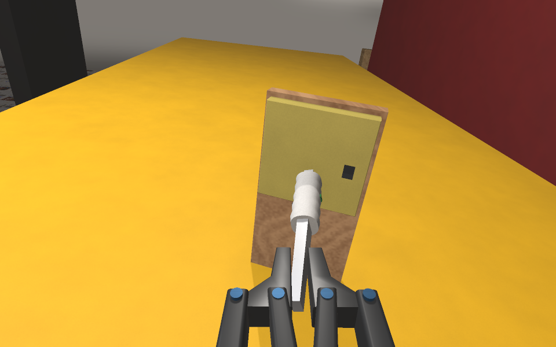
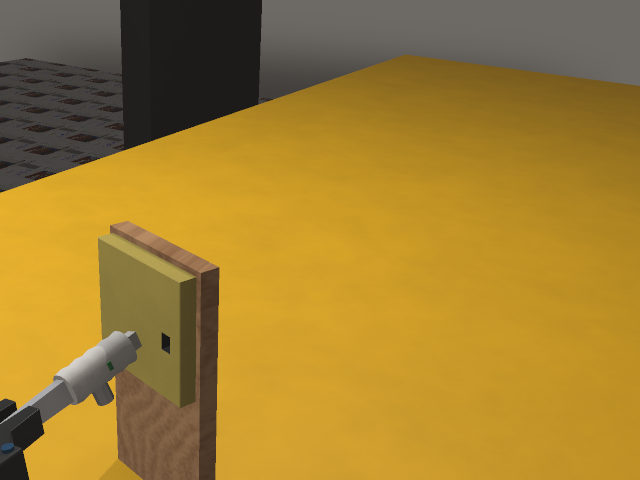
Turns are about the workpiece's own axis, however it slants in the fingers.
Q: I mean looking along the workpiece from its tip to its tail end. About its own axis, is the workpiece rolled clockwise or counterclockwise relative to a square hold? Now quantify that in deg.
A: clockwise, 12.7°

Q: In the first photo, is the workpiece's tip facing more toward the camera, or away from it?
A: away
